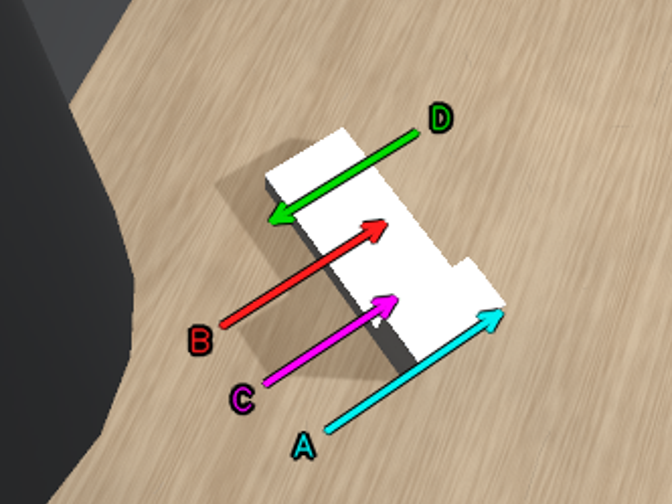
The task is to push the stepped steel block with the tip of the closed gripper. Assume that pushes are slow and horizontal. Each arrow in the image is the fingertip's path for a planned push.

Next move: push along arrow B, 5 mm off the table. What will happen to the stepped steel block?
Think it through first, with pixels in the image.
The push goes from [223, 325] to [382, 224].
In the image, it goes mostly right.
The center of mass is at [387, 265]. Projected to the push's height, it's at [385, 270].
The push's line passes above the center of mass.
Pushing right, above the center of mass, turns it clockwise.
Answer: It slides, and turns clockwise by about 35° (seen from above).
